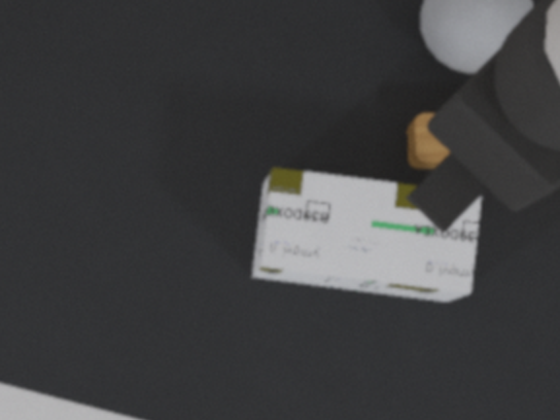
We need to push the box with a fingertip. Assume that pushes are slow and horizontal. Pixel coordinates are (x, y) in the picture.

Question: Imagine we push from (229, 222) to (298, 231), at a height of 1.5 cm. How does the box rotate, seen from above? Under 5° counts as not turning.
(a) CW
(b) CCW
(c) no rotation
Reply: c

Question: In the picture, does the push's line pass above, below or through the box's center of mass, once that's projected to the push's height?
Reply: Through it
